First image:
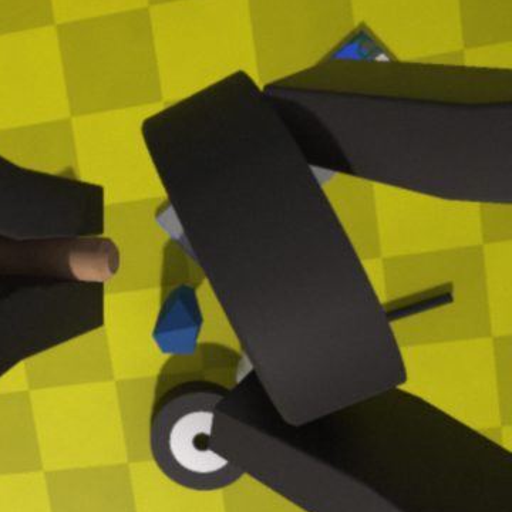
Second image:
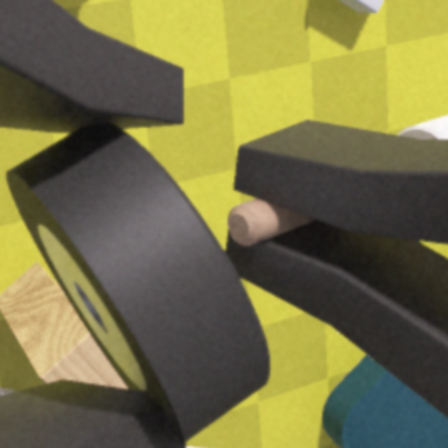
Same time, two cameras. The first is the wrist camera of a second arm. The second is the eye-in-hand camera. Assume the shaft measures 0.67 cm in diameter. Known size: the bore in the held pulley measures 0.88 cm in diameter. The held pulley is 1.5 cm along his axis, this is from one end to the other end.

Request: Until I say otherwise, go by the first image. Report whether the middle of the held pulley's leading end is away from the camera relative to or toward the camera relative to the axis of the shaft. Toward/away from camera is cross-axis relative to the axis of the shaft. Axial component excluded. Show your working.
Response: The first image: leading end at [213, 268], shaft at [113, 259]
The second image: leading end at [175, 252], shaft at [238, 227]
Let g be the gap along the axis, d the offset away from the first image's camera, and s the offset downward in the first image
s ≈ 0.6 mm
In the first image it looks 13.6 mm out along the axis: 0.91 g + 0.4 d = 13.6
In the second image it looks 0.4 mm across the axis (down is positive): -0.65 d - 0.76 s = 0.4
Solving: g = 15.5 mm, d = -1.3 mm
Final answer: toward

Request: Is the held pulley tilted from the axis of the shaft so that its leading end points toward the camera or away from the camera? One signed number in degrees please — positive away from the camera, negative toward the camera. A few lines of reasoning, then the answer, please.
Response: If it were straight, the held pulley would be seen about 74° from end-on
It's seen about 87° from end-on
Its rear end leans 87 - 74 = 13° away from the camera, so its leading end points toward the camera
Final answer: -13

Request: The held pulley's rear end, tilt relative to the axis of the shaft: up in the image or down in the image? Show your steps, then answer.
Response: Leading end at [213, 268]
10 mm back along its center line: [281, 236]
If it were straight, that would be at [288, 272]
The difference has a component of 35.2 px up in the image
At about 7.56 px/mm, that's 35.2 / 7.56 = 4.7 mm
Its rear end leans asin(4.7 / 10) = 28° that way, so its leading end points down in the image
Final answer: up

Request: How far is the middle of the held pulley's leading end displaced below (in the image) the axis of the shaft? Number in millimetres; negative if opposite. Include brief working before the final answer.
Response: Leading end at [213, 268], shaft at [113, 259]
Gap along the axis ≈ 15.4 mm
Pushed straight on, it lands at [110, 263]
Its miss has a component of 4.1 px down in the image
Scale that way ≈ 6.74 px/mm
Offset = 4.1 / 6.74 = 0.6 mm
Final answer: 0.6
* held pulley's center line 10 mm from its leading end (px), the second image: [118, 289]
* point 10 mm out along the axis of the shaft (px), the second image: [194, 242]
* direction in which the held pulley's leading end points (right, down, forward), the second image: [0.83, -0.52, 0.21]
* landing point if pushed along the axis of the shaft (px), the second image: [244, 227]

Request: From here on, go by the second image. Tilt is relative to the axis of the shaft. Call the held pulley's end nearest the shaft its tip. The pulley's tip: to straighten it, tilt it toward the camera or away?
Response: Away, by 28°.

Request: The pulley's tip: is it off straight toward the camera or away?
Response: Toward, by 28°.
